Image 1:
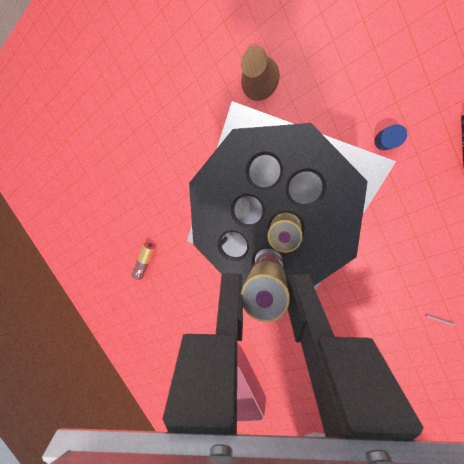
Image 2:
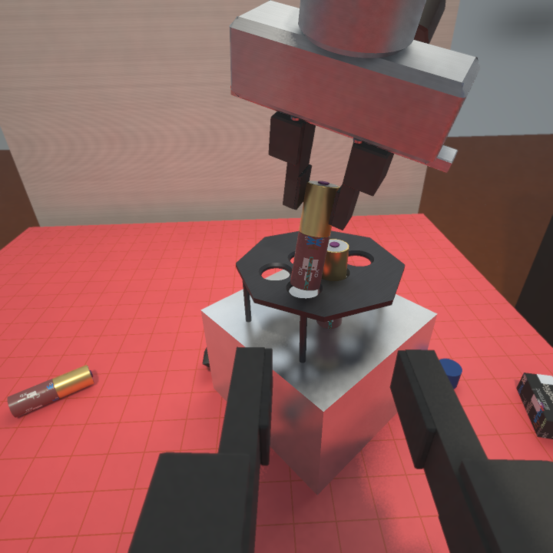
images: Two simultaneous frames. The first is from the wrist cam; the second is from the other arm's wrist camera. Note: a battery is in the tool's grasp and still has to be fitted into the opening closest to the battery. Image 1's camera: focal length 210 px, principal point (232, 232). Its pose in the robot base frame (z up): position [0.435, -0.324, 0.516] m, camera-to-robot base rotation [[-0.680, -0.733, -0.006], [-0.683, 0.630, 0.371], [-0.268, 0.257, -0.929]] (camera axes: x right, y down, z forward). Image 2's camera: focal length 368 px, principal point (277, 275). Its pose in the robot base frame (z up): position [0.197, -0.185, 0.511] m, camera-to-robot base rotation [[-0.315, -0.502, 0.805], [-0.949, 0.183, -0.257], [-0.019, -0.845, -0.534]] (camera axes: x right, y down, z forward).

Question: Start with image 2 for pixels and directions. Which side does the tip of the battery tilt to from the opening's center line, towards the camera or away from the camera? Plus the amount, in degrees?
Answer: 10 deg towards
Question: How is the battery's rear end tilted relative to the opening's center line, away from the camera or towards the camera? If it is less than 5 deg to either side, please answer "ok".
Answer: away
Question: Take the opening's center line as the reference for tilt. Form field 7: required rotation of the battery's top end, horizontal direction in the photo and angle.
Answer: Left, 8°
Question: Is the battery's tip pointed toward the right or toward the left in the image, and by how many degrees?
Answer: Toward the left, 8°
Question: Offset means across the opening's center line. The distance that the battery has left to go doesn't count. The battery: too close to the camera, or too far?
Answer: Too close
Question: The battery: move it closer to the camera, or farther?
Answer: Farther
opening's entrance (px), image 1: (268, 262)
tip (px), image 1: (268, 266)
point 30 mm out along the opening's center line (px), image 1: (263, 281)
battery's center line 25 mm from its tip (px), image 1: (267, 273)
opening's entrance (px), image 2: (304, 287)
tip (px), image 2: (304, 284)
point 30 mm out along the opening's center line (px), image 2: (305, 250)
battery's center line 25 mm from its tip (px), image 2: (311, 251)
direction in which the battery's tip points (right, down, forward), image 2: [-0.14, 0.92, 0.38]
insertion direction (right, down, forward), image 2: [0.02, 0.85, 0.53]
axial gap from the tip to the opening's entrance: 3.3 mm
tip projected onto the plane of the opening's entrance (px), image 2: (304, 288)
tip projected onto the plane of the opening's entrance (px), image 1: (269, 264)
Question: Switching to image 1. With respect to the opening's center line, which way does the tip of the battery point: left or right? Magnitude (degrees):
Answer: 1 deg left
